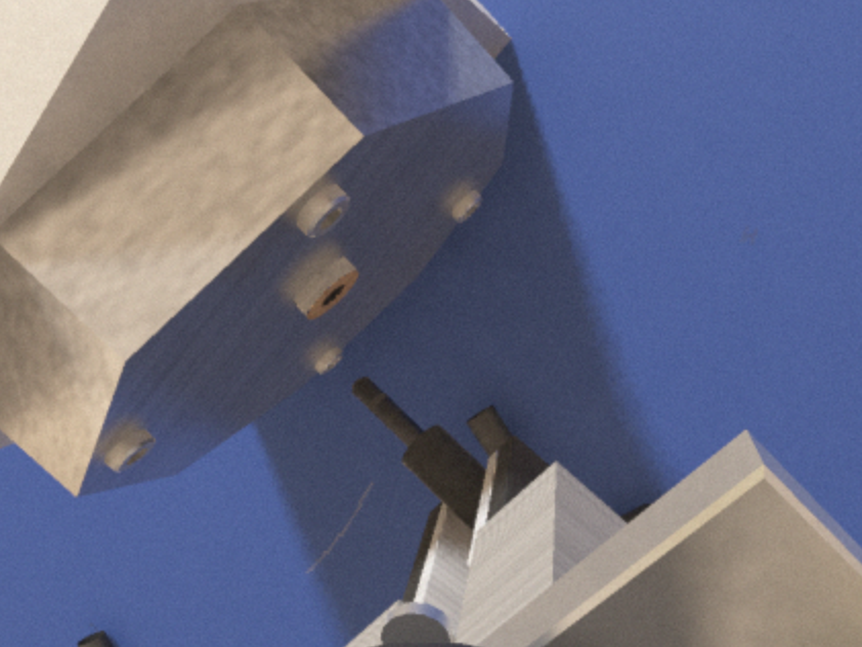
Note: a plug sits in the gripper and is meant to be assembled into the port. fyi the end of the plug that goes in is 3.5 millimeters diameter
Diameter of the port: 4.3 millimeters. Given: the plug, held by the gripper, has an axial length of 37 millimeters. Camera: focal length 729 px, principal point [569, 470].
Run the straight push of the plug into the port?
No. Swing the plug's back end 16° farther from the camera, pivoting on its tip. Shift the plug 6.5 mm right and 11.7 mm closer to the camera. Then push it straight in.
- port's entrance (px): [333, 295]
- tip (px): [358, 383]
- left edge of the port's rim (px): [321, 305]
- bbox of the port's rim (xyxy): [321, 284, 344, 306]
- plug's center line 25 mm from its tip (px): [472, 493]
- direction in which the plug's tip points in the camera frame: [-0.73, -0.68, 0.12]
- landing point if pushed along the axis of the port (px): [313, 338]
